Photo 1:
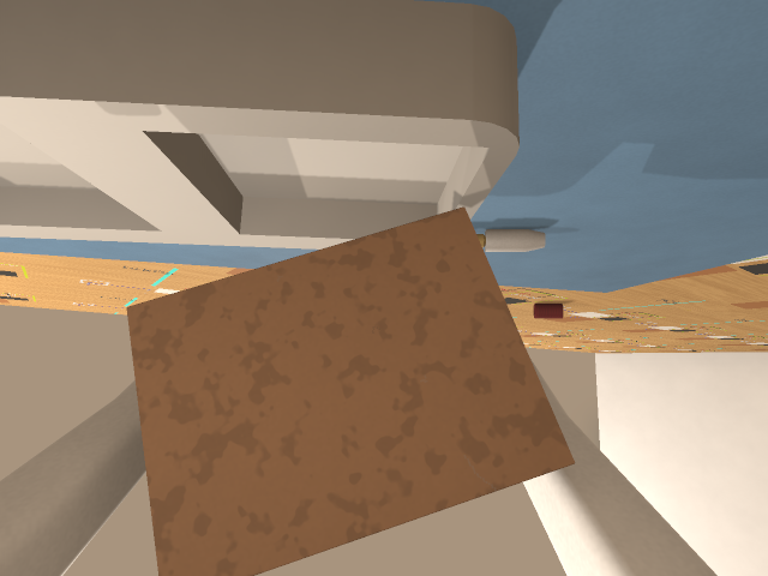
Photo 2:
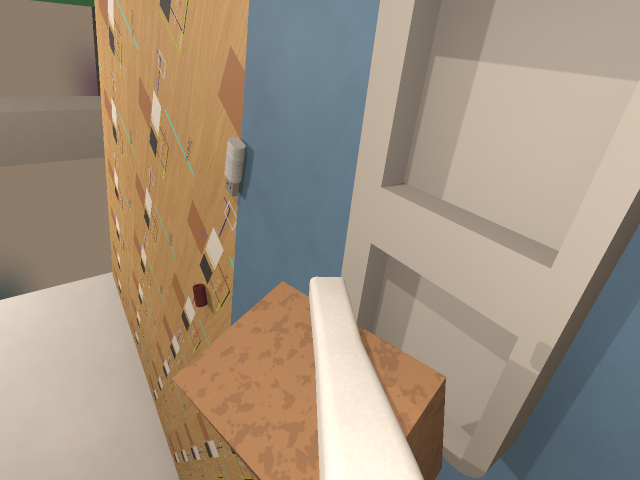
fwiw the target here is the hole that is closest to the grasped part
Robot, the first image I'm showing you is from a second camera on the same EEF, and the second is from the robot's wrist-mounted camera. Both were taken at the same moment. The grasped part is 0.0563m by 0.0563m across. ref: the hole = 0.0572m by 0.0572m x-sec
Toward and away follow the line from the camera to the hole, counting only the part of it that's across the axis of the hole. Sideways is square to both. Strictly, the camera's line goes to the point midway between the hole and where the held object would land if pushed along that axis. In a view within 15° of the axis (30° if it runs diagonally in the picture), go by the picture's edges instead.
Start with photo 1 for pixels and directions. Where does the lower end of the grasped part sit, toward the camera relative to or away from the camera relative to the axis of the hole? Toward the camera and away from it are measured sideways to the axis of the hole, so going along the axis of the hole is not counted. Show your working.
Photo 1: leading end at [326, 306], hole at [331, 202]
Photo 2: leading end at [362, 374], hole at [413, 347]
Let g be the gap along the axis, d the offset away from photo 1's camera, and s the offset to the right in photo 1
s ≈ 0.1 mm
In photo 1 it looks 22.7 mm out along the axis: 0.94 g + 0.35 d = 22.7
In photo 2 it looks -1.0 mm across the axis (down is positive): -0.92 d + 0.4 s = -1.0
Solving: g = 23.7 mm, d = 1.1 mm
Answer: Away

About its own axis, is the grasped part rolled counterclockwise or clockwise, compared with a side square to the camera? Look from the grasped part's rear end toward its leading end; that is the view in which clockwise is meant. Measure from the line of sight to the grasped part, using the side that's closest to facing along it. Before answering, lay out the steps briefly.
Across its leading end, its midline runs from [201, 345] to [447, 269]
Square to the camera, that would run from [198, 343] to [446, 272]
So it's rolled about 4° counterclockwise
Answer: Counterclockwise

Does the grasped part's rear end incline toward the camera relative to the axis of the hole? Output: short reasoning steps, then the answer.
If it were straight, the grasped part would be seen about 83° from end-on
It's seen about 71° from end-on
Its rear end leans 83 - 71 = 12° toward the camera, so its leading end points away from the camera
Answer: Yes

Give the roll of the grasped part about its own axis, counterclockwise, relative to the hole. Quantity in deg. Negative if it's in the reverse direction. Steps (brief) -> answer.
Across its leading end, its midline runs from [201, 345] to [447, 269]
Matched to the hole, that would run from [198, 343] to [446, 272]
So it's rolled about 3° counterclockwise
Answer: 3

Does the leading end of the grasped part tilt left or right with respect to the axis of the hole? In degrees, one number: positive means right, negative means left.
-18

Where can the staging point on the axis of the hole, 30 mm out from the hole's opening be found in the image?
[324, 334]

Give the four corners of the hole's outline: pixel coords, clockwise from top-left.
[142, 130], [490, 147], [436, 242], [239, 234]

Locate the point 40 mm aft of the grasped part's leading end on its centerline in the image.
[380, 496]

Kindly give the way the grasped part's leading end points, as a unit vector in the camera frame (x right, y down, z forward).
[-0.30, -0.89, 0.33]

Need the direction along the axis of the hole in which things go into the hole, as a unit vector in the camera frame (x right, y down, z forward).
[0.03, -0.98, 0.18]

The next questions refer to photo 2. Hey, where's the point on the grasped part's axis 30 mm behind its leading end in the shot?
[298, 453]

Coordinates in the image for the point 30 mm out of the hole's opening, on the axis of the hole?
[350, 385]

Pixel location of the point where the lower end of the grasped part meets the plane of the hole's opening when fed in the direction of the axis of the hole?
[411, 345]

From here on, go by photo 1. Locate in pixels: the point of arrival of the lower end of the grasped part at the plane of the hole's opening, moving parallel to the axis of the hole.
[332, 204]

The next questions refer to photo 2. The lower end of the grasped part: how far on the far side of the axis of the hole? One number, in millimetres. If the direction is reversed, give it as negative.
0.6
